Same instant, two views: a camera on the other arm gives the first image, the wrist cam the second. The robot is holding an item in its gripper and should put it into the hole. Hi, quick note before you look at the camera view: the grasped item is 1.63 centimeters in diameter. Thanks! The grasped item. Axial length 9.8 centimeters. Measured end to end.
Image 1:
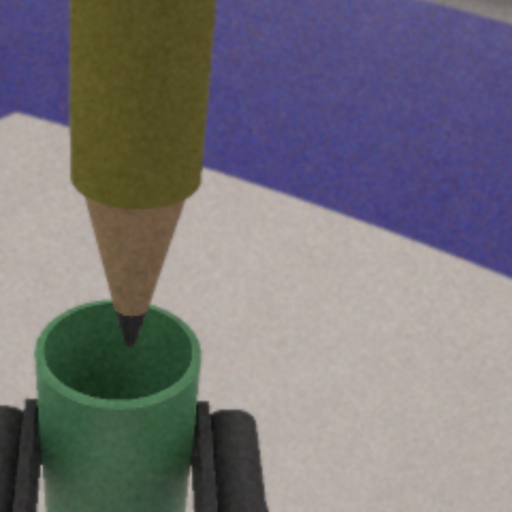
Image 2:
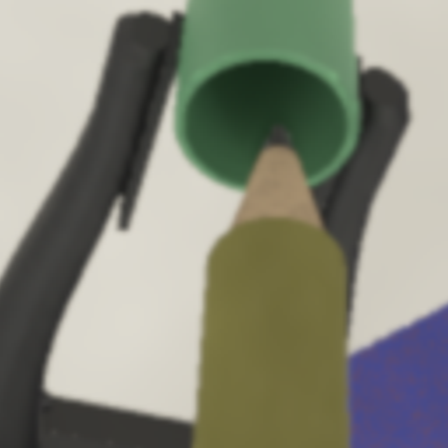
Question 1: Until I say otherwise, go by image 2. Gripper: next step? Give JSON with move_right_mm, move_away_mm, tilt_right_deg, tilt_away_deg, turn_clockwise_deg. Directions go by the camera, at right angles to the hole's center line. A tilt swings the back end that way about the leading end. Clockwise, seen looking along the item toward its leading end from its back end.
{"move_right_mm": -1.8, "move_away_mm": 0.0, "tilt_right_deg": 0, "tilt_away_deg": 0, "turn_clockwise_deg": 0}
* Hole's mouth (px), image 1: (118, 348)
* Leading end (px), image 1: (130, 343)
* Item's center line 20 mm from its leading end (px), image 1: (134, 226)
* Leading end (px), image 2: (279, 130)
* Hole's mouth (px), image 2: (265, 126)
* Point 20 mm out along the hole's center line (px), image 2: (262, 223)
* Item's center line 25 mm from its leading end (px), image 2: (275, 254)
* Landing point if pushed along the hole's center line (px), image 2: (279, 126)
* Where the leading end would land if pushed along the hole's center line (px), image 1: (130, 346)
